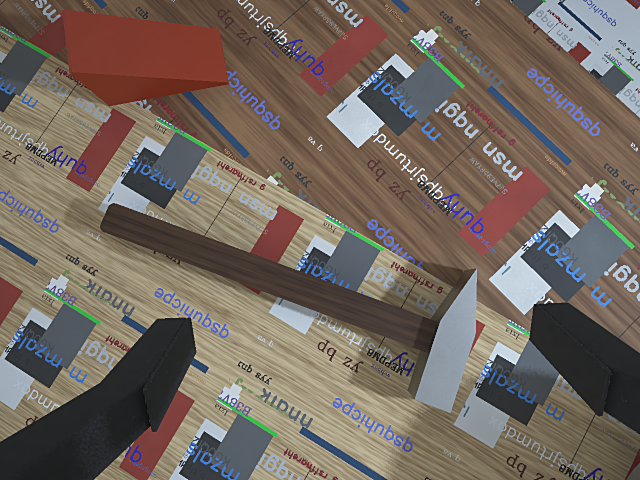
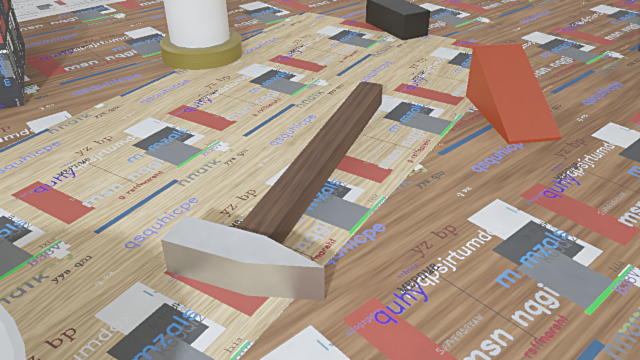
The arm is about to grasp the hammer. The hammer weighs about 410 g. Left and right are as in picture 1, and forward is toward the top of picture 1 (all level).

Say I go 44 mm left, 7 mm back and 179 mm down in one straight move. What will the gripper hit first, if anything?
The hammer
